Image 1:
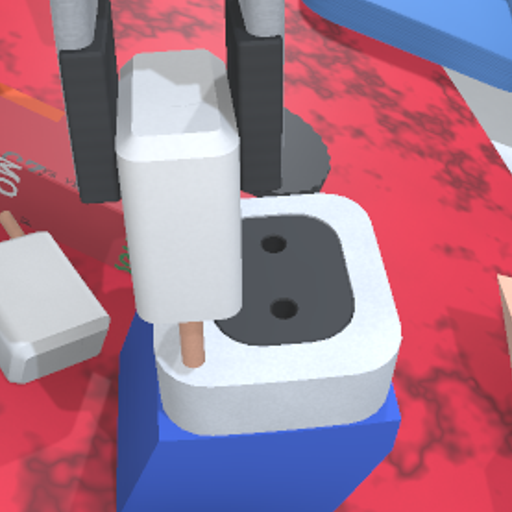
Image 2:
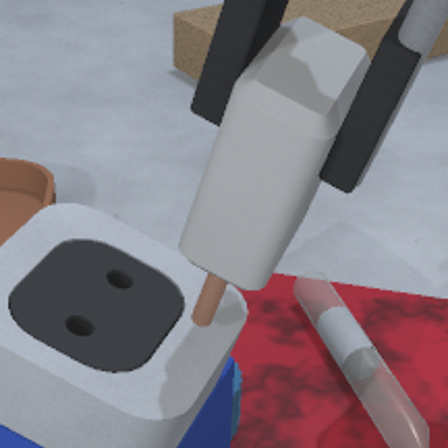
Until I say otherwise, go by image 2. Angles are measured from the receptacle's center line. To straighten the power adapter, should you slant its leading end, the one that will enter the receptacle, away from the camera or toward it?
toward
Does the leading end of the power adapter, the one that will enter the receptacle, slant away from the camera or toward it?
away
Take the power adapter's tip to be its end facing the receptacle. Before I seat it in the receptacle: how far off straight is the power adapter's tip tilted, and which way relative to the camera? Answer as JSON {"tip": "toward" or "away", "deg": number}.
{"tip": "away", "deg": 5}
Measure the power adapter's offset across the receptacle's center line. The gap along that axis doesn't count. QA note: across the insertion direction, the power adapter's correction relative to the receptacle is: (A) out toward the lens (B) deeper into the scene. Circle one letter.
A
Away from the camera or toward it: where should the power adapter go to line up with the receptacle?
Toward it
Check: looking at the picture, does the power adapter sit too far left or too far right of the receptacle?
Too far right
